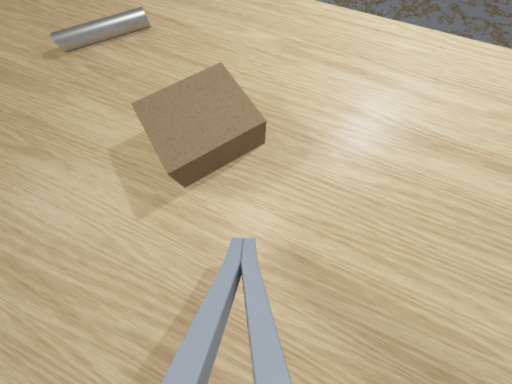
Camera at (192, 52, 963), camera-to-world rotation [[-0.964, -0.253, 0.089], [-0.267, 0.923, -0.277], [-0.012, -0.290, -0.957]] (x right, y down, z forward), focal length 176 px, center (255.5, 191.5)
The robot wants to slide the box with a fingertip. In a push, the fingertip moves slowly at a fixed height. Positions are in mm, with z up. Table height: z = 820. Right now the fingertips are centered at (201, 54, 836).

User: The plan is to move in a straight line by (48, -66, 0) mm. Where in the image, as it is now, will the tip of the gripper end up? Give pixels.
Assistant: (211, 147)

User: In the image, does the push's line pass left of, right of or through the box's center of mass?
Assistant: Through it

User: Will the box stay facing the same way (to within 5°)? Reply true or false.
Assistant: true

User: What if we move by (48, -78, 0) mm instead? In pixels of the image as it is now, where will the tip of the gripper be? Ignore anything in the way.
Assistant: (215, 134)
